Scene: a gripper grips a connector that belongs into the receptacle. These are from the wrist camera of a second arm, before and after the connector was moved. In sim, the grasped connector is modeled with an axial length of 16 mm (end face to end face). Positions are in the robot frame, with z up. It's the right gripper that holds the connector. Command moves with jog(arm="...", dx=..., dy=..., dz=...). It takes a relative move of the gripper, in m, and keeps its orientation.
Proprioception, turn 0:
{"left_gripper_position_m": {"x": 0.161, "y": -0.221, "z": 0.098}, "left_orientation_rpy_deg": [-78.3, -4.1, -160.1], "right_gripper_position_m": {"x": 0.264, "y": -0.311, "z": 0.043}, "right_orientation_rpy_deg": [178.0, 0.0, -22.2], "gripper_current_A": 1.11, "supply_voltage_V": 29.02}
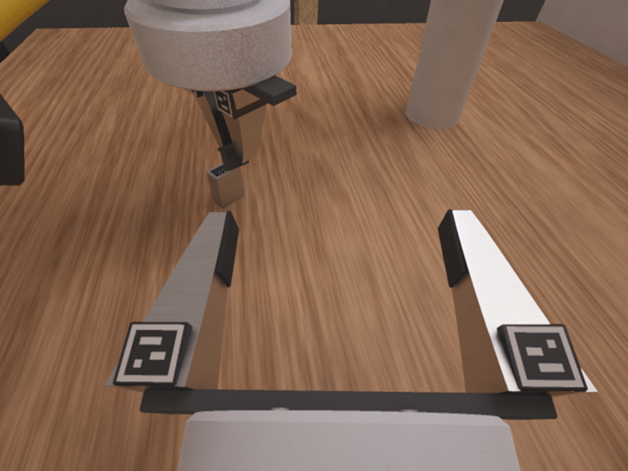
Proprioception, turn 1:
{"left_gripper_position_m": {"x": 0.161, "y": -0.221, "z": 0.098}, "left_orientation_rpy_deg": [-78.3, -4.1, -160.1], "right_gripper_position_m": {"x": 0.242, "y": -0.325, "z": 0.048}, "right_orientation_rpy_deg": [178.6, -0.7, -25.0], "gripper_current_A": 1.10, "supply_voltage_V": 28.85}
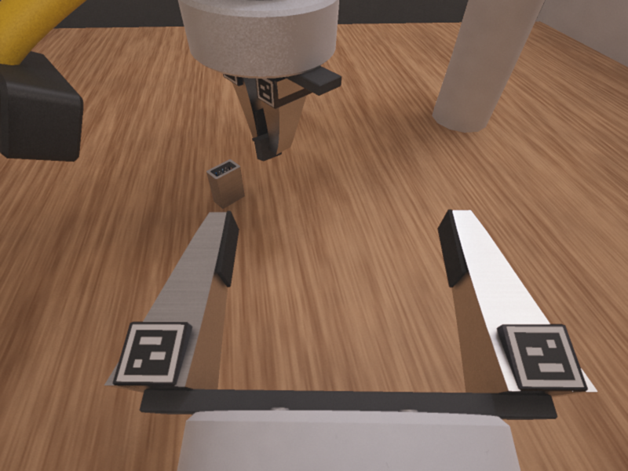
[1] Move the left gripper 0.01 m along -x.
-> jog(arm="left", dx=-0.010, dy=0.000, dz=0.000)
